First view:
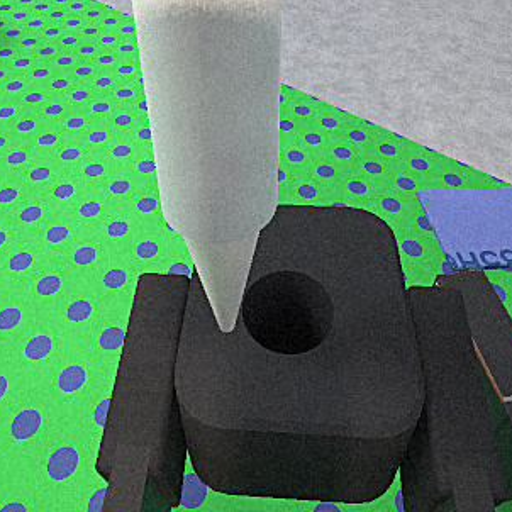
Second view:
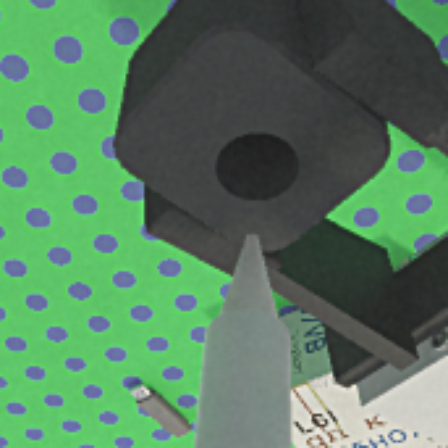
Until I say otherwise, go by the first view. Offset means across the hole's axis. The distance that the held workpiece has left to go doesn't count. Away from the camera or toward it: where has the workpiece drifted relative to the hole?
Toward it

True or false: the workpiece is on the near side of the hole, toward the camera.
True

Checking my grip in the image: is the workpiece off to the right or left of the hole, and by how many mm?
Left, 9.6 mm

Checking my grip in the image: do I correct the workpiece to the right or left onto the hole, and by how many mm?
Right, 9.6 mm

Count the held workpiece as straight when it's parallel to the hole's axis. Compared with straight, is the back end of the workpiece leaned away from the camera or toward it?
Away from the camera

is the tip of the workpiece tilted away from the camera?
no
